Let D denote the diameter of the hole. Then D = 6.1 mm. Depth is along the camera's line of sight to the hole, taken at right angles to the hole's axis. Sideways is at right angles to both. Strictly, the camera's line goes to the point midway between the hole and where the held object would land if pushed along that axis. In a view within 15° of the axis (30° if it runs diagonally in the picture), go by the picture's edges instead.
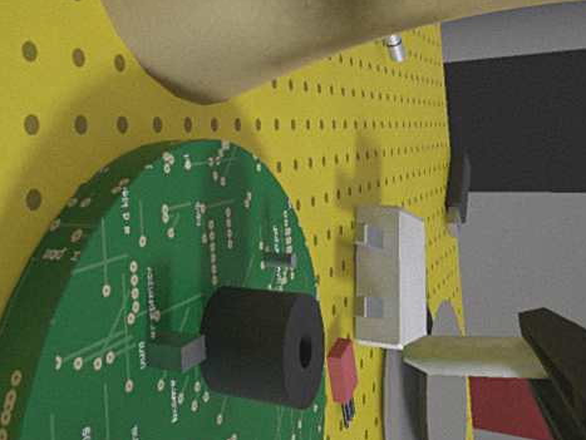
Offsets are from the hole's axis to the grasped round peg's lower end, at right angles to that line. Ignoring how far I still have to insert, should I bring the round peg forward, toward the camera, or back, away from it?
I should bring it back.
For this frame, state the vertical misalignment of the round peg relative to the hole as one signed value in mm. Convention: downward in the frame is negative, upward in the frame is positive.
+1.7 mm
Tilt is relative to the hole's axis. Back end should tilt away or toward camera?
toward
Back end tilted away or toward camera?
away
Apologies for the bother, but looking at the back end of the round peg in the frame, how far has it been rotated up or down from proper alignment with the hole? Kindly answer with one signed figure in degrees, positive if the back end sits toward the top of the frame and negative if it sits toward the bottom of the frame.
+6°
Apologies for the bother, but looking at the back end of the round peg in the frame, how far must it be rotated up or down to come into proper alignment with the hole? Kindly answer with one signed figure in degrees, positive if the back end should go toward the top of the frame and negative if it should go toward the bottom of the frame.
-6°
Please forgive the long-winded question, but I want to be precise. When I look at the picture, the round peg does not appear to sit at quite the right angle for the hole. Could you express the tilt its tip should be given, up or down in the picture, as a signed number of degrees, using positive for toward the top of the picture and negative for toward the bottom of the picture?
+6°
